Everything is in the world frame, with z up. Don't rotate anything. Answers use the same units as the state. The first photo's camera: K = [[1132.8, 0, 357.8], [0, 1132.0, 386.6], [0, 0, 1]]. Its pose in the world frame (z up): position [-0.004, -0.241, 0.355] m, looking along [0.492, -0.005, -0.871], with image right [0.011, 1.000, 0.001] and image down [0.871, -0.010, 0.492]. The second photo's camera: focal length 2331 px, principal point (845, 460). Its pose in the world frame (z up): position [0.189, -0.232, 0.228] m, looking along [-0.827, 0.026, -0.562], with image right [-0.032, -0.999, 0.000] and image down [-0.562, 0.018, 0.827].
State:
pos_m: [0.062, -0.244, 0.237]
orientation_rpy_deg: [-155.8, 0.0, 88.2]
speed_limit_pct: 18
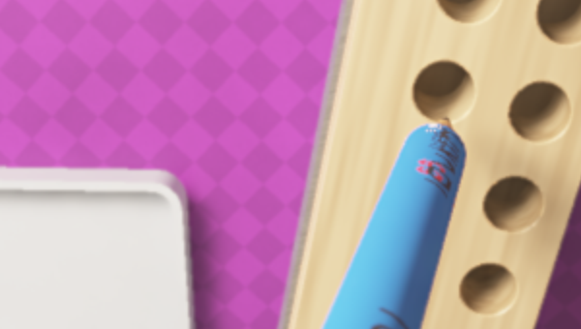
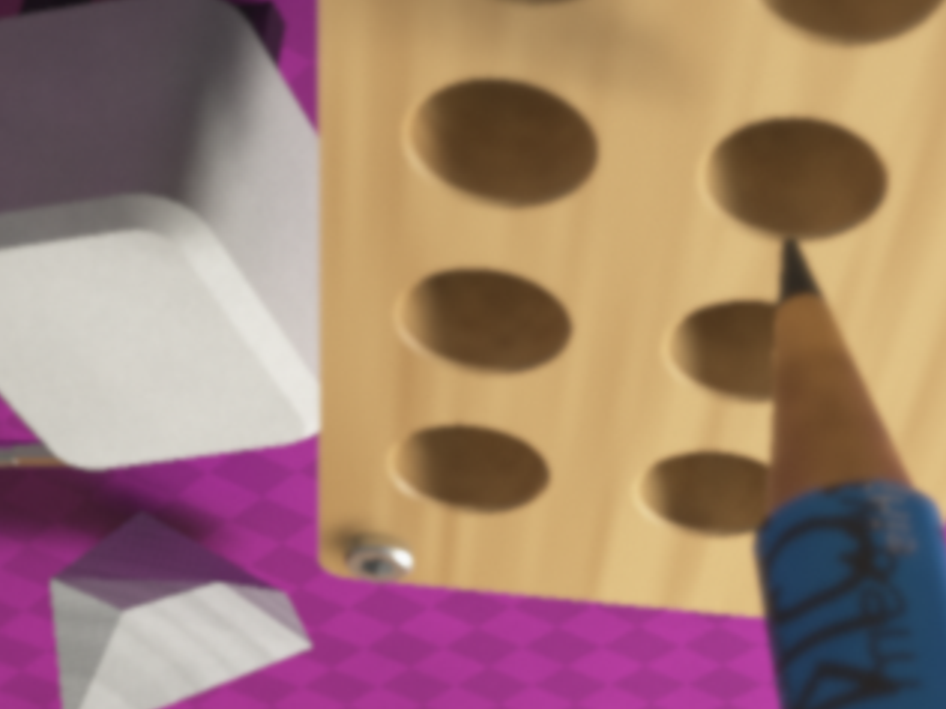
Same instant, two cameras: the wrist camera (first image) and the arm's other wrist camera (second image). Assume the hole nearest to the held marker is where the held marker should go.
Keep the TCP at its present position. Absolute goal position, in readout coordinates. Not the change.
[0.062, -0.244, 0.237]
